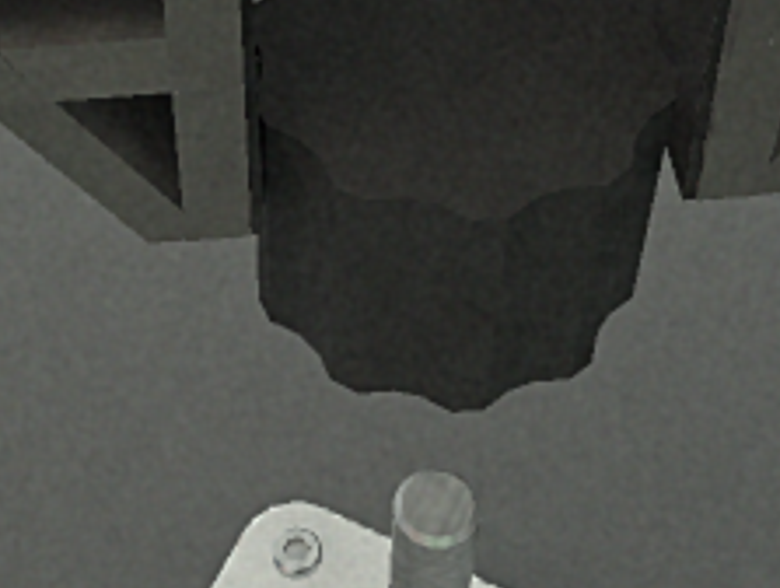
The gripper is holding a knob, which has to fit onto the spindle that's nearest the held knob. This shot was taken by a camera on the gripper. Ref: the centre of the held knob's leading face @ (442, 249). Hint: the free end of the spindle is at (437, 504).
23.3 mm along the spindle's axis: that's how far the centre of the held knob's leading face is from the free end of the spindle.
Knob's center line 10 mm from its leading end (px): (453, 120)
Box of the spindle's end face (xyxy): [401, 471, 473, 537]
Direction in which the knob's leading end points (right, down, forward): [0.01, 0.64, 0.77]
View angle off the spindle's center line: 26°
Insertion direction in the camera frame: [0.03, 0.58, 0.82]
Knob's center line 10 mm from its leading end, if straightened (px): (451, 132)
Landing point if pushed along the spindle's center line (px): (425, 460)

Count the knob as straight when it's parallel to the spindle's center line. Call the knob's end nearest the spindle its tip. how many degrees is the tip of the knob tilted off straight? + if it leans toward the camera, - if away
+4°

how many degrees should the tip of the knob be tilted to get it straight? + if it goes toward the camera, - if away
-4°

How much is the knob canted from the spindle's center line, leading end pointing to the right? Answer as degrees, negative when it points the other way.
0

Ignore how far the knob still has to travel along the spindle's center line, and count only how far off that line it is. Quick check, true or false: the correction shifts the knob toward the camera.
True
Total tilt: 4°
